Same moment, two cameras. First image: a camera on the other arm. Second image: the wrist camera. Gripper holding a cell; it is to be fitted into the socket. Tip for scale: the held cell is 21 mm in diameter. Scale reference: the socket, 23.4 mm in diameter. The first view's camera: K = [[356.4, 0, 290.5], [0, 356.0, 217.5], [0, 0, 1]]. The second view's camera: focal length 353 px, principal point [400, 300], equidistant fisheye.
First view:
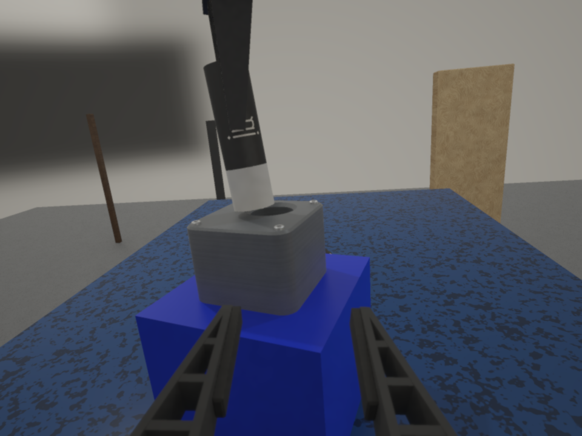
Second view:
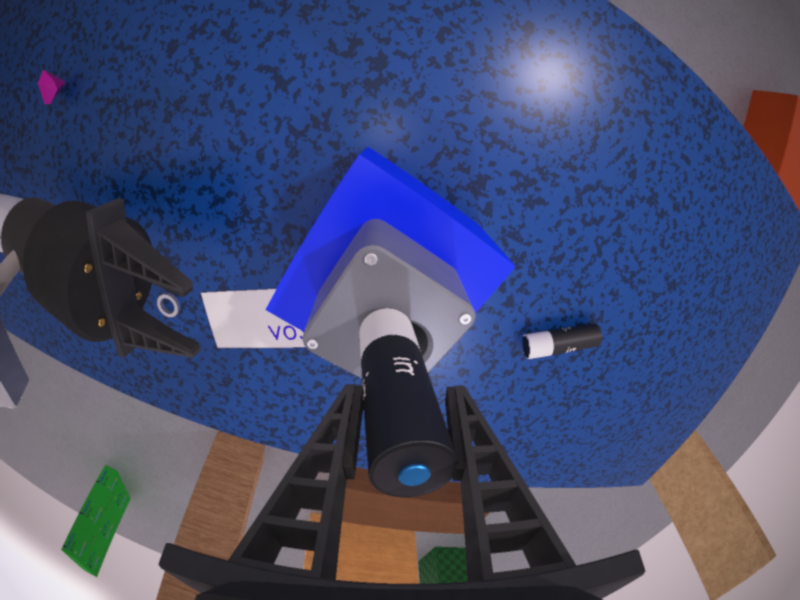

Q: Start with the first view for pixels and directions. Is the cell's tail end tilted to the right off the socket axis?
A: no
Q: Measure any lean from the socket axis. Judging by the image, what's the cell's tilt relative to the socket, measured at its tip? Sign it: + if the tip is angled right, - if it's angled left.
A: 5.2°
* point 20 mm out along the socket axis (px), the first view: [268, 171]
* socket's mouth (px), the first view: [271, 208]
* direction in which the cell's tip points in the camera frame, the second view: [-0.12, -0.38, 0.91]
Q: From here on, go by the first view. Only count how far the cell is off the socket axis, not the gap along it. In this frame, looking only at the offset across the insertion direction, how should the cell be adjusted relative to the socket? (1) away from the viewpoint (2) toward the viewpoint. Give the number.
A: 1
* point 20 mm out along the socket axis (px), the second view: [403, 377]
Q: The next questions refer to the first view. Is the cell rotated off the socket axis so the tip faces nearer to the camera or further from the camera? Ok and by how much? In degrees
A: nearer, 4.5°
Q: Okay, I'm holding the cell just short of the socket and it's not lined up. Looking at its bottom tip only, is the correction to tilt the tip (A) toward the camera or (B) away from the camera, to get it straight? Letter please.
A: B
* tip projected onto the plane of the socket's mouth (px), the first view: [255, 213]
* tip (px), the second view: [386, 332]
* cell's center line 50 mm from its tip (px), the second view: [402, 417]
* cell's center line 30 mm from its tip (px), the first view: [242, 148]
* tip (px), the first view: [254, 207]
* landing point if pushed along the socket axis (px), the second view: [386, 327]
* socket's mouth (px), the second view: [400, 346]
